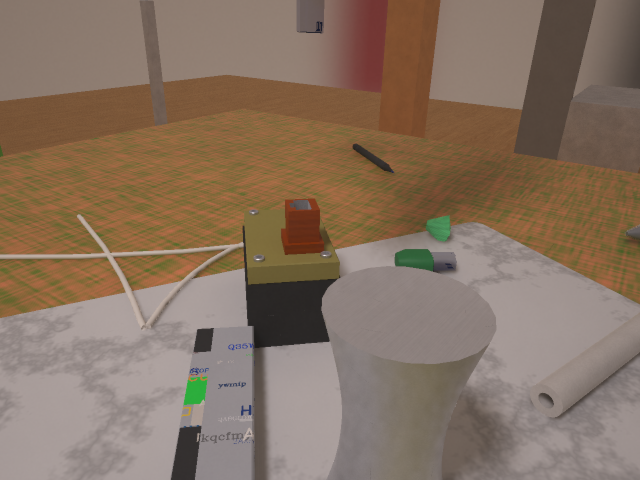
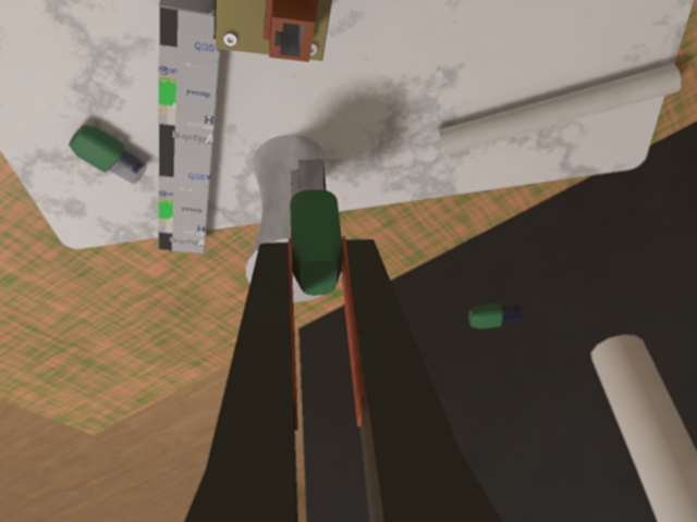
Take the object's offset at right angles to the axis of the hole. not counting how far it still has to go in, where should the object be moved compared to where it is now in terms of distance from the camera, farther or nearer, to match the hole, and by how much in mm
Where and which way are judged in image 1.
nearer, 1 mm
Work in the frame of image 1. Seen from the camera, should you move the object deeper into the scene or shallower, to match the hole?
Shallower
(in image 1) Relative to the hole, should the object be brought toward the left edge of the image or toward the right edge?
It should be brought toward the left edge.
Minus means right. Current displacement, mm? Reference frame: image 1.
-3 mm
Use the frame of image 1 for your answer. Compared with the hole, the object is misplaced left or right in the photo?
Right
